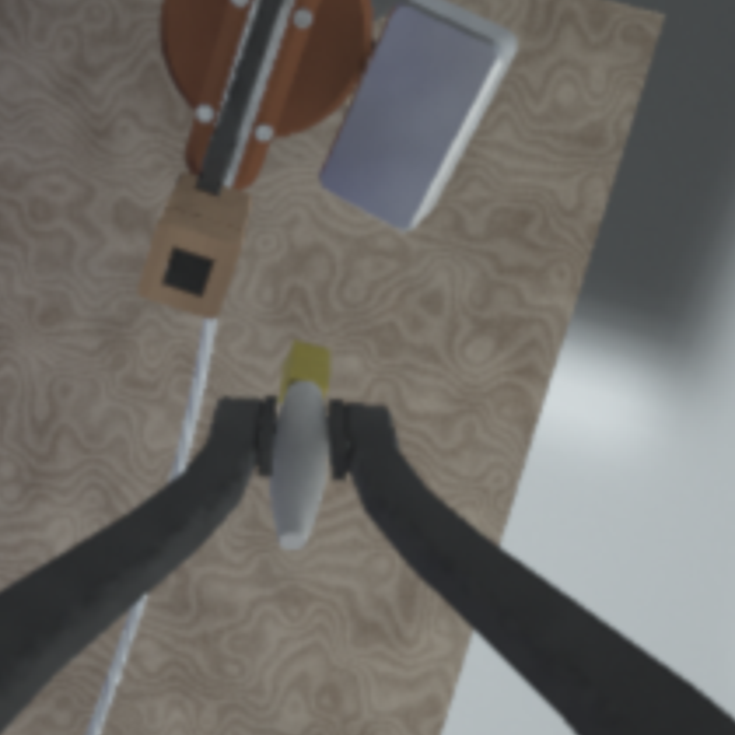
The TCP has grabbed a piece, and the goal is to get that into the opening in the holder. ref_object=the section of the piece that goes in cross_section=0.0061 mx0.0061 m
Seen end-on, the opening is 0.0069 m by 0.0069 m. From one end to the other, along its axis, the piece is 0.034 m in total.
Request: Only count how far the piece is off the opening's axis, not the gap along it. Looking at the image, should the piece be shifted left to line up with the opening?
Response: Yes
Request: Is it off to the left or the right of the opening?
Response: right
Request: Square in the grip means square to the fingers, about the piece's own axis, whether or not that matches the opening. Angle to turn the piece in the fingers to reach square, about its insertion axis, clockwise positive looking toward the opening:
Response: -15°
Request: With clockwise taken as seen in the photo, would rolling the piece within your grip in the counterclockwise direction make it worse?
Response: No
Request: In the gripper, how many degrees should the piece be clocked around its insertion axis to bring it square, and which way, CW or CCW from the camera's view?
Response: 15° CCW
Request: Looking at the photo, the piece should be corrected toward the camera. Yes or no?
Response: Yes
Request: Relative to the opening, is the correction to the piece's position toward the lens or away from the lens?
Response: Toward the lens
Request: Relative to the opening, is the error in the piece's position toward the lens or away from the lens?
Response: Away from the lens
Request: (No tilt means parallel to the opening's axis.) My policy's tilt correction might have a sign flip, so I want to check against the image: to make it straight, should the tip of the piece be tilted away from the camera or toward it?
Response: The tip should be tilted away from the camera.
